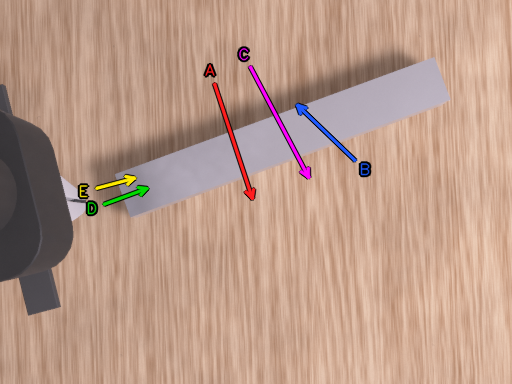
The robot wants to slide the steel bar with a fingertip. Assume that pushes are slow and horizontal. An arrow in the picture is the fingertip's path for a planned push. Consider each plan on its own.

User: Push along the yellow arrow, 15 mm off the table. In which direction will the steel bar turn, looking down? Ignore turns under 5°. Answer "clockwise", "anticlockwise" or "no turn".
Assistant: no turn

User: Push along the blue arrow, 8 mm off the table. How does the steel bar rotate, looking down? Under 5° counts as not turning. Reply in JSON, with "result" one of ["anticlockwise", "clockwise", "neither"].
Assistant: {"result": "anticlockwise"}

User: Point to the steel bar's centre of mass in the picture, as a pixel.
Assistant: (282, 139)

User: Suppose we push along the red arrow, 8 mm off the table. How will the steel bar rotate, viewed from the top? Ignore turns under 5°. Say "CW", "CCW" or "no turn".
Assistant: CCW
